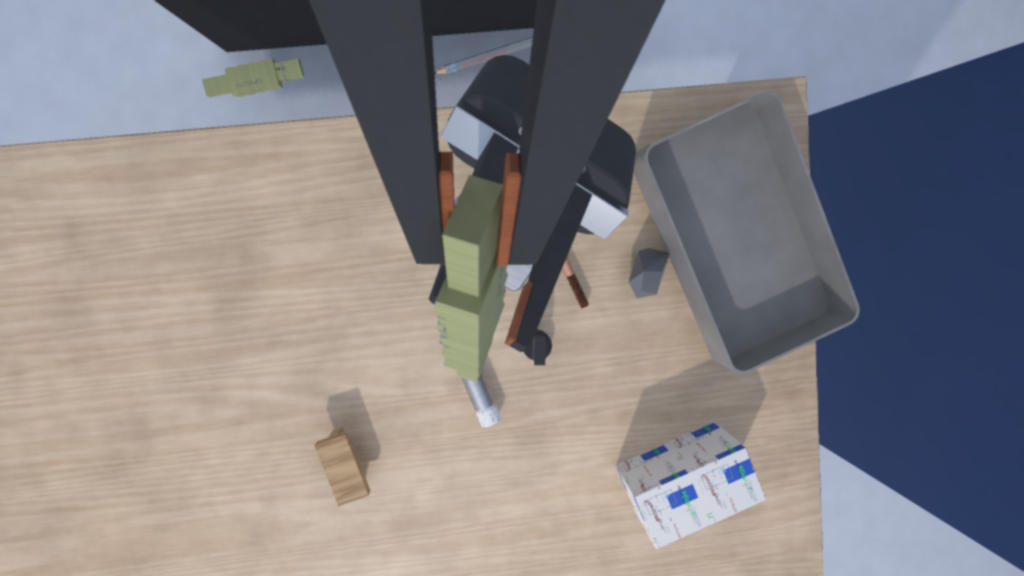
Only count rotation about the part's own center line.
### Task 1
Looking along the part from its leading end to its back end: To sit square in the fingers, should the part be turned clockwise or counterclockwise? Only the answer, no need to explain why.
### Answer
Clockwise

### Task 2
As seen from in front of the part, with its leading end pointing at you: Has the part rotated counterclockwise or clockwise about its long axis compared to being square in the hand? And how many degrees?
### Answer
Counterclockwise, 20°

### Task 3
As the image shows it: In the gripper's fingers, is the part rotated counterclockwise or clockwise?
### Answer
Clockwise

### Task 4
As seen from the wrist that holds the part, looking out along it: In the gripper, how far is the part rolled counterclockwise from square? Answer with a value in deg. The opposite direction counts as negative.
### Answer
-20
